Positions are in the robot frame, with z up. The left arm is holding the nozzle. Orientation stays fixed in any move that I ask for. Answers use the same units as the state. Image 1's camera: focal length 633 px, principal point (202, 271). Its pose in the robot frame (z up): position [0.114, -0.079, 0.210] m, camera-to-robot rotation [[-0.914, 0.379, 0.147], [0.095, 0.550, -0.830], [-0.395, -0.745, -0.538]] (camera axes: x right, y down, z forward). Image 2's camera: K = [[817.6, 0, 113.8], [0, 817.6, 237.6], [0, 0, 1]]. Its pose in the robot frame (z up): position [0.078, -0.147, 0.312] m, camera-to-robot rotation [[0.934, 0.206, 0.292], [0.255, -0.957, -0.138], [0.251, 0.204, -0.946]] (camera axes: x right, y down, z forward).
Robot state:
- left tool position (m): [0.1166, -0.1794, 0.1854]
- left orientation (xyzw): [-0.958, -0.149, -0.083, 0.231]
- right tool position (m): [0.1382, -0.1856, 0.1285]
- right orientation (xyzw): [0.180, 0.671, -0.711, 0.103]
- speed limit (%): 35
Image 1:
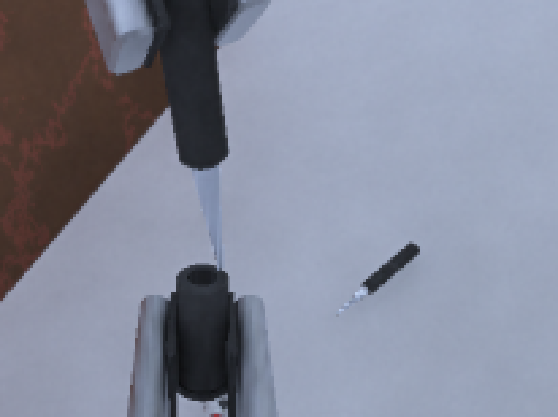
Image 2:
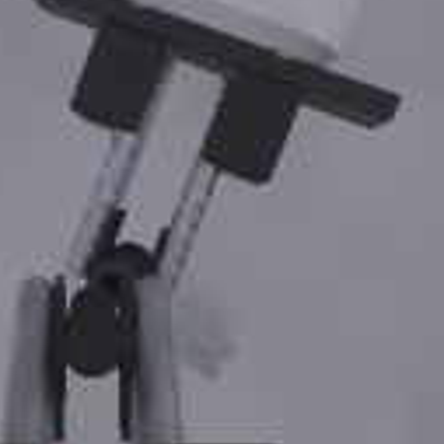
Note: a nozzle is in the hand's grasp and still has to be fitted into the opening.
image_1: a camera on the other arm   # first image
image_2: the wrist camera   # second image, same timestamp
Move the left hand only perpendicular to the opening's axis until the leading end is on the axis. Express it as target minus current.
[0.0037, 0.0027, 0.0016]
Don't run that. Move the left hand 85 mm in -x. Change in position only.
[-0.0850, 0.0000, 0.0000]
